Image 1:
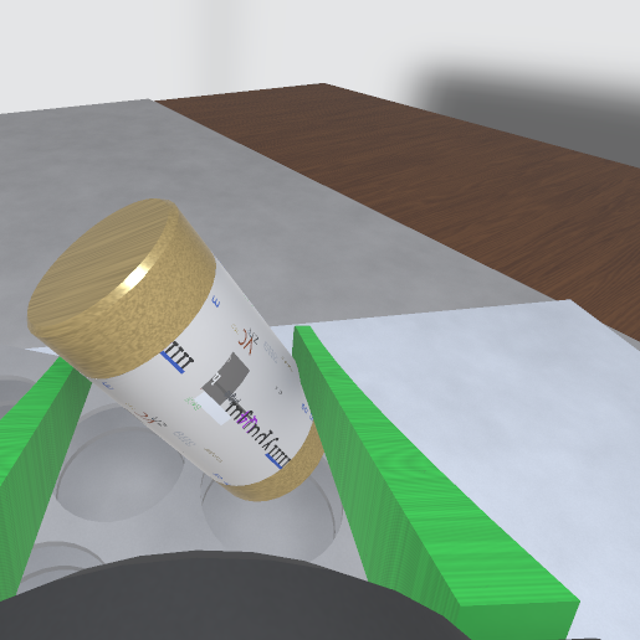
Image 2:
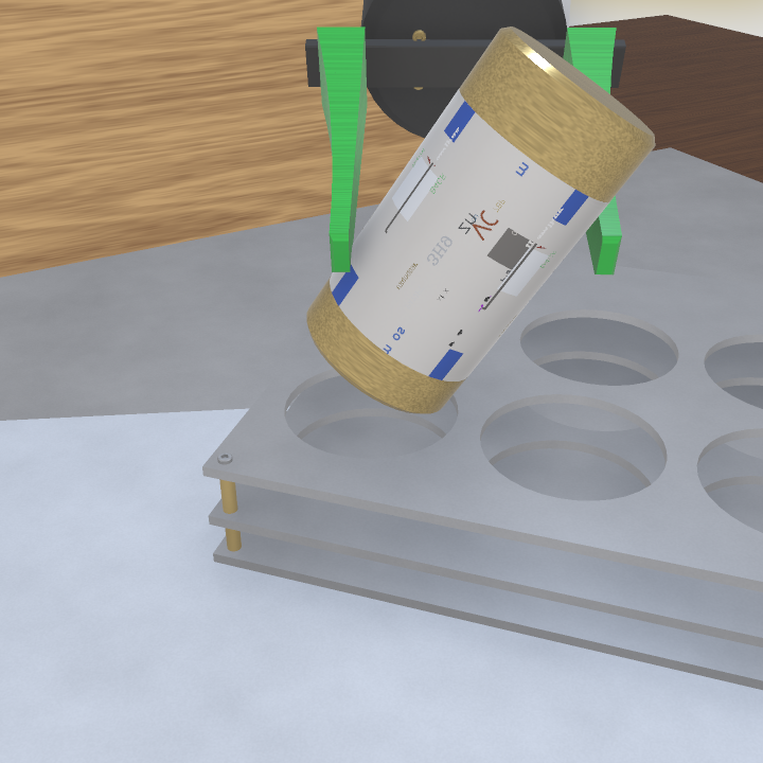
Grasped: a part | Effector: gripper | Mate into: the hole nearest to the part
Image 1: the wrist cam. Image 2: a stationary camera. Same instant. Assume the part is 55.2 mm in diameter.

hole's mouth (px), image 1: (271, 490)
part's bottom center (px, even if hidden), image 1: (269, 435)
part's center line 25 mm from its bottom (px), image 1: (239, 404)
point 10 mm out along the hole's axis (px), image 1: (273, 477)
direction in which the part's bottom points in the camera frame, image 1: [0.52, 0.67, 0.53]
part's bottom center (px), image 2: (374, 359)
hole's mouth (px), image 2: (371, 407)
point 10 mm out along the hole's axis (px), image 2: (371, 383)
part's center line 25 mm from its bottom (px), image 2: (417, 302)
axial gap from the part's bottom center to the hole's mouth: 25.3 mm
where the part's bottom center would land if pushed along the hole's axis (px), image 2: (374, 422)
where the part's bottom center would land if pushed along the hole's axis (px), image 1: (264, 470)
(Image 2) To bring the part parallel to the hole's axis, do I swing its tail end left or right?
left
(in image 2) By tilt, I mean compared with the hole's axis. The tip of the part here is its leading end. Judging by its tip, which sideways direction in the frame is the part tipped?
Left
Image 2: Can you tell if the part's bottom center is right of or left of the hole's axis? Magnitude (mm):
1.2 mm right
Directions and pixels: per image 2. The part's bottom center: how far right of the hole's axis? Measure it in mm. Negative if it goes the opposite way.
+1.2
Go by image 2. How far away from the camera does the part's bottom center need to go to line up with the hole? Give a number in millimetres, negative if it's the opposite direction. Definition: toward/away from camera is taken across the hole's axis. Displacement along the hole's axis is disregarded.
+9.8
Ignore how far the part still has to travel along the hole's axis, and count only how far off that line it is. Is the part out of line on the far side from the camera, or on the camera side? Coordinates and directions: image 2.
On the camera side, 9.8 mm.
